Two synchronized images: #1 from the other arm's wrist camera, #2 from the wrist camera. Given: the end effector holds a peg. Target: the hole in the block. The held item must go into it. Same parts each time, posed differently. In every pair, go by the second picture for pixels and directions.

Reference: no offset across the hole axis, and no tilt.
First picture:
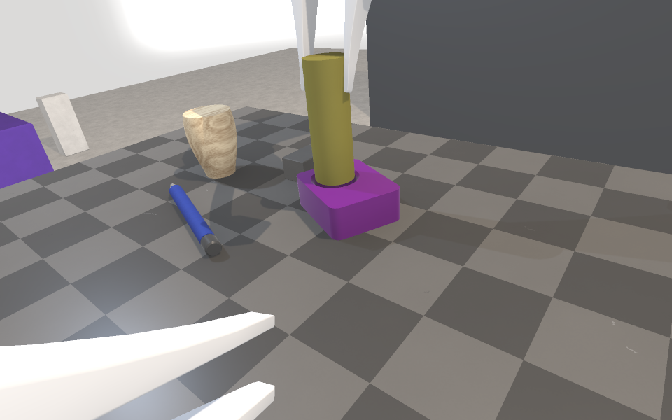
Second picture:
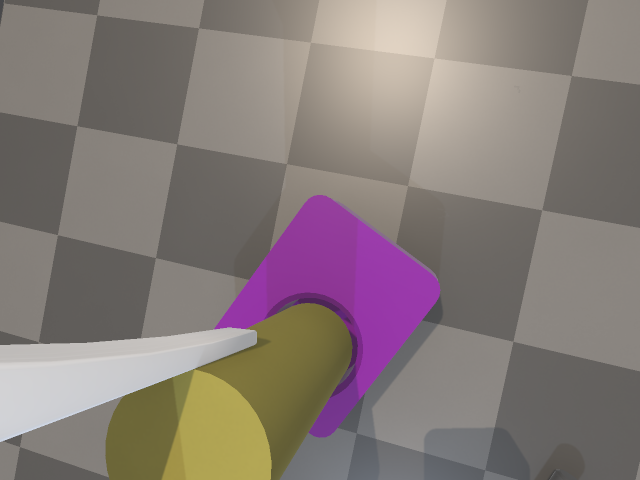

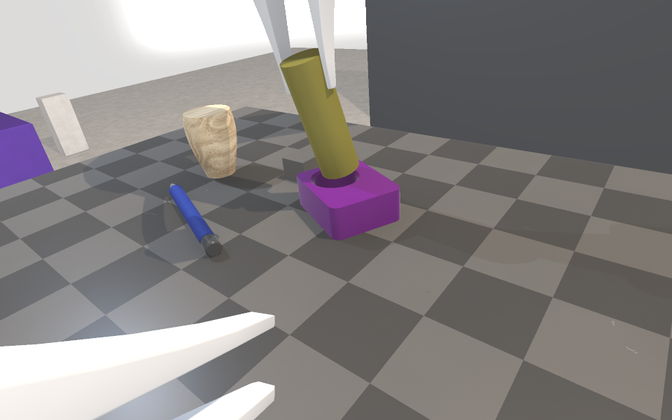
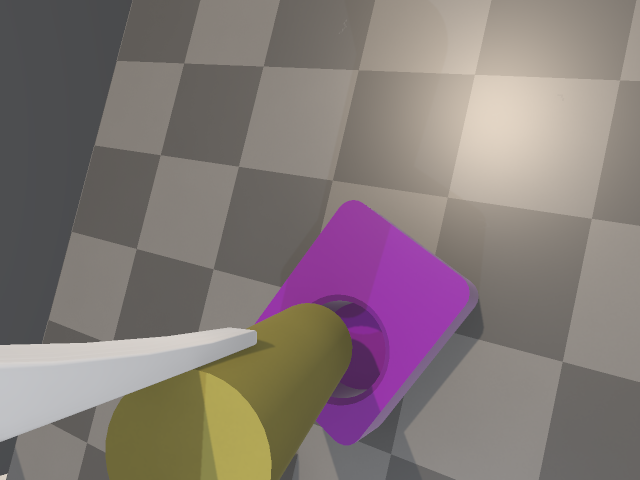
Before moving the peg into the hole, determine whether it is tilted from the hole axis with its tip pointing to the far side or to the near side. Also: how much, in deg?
Far side, 10.3°

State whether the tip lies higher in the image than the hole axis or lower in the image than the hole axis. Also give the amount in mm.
Higher, 2.0 mm

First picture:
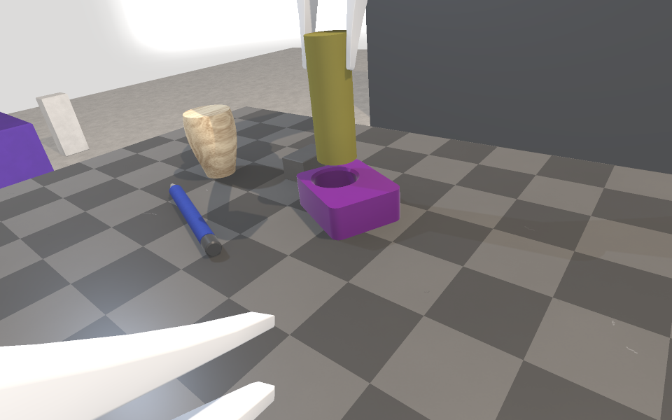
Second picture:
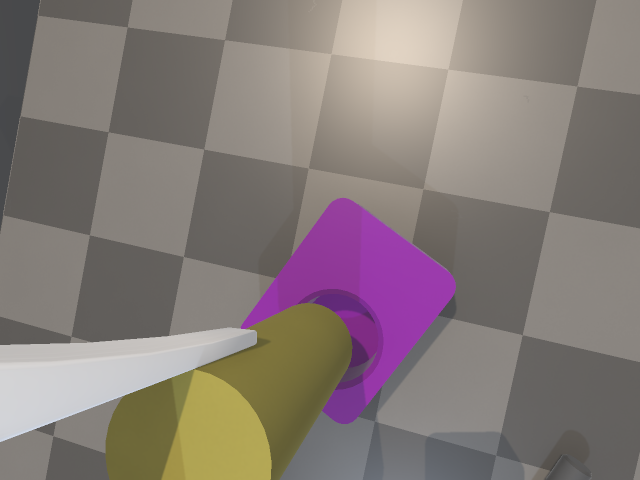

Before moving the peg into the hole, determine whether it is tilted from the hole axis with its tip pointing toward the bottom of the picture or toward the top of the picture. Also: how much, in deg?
0.0°

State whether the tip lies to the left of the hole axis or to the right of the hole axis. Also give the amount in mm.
Left, 5.6 mm

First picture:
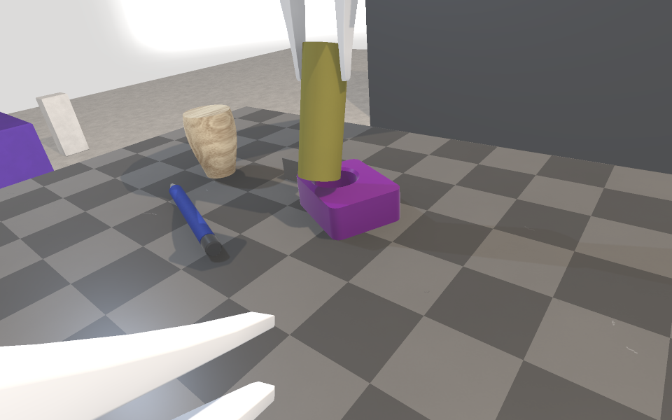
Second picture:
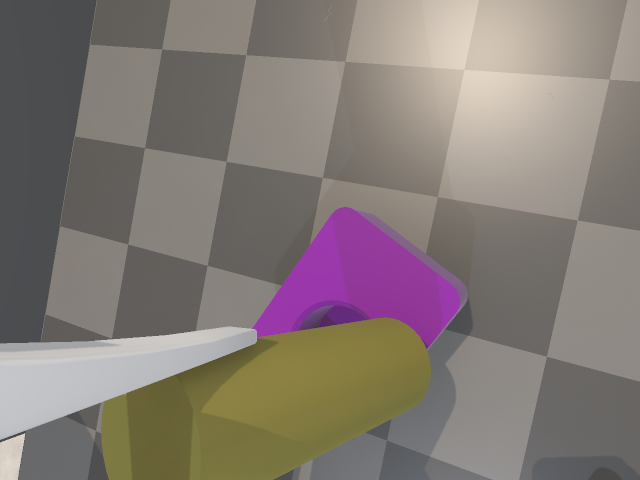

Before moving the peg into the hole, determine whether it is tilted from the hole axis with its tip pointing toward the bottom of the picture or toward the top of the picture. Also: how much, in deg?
Down, 1.7°

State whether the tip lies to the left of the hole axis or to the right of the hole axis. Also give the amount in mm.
Right, 21.9 mm
